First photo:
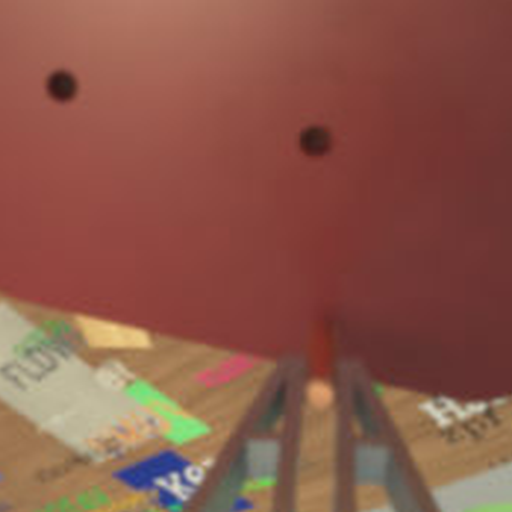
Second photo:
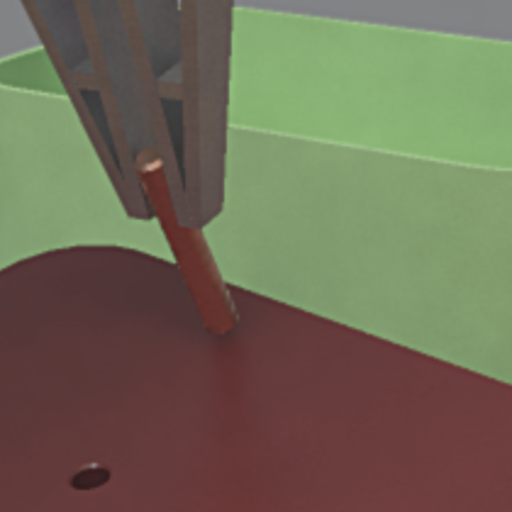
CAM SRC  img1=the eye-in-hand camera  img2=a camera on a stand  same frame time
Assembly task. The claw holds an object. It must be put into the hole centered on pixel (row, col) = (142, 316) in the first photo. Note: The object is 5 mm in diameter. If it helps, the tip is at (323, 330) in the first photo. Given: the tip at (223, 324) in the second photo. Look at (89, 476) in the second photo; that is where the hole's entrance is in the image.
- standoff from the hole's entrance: 1.7 mm
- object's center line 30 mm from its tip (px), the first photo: (320, 389)
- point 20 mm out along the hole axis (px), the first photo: (311, 178)
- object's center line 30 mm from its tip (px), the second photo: (156, 171)
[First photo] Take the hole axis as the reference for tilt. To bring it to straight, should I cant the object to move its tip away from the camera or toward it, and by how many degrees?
Tip toward the camera, 12°
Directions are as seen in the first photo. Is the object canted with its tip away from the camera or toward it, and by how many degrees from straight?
Tip away from the camera, 12°
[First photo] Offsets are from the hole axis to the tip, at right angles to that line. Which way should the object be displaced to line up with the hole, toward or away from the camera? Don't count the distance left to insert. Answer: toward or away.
toward
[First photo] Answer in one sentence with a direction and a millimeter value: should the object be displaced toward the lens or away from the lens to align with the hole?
It should be displaced 36.0 mm toward the lens.
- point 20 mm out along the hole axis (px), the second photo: (57, 356)
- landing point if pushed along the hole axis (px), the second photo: (225, 334)
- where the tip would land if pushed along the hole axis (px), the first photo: (323, 325)
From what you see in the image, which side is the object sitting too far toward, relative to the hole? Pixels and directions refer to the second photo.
The right
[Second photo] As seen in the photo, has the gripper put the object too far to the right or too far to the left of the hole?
It has put it too far to the right.
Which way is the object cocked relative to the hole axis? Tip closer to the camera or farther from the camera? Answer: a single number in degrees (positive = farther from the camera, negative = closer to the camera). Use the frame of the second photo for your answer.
+9
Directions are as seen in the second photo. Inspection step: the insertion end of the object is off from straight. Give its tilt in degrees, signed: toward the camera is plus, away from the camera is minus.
-9°
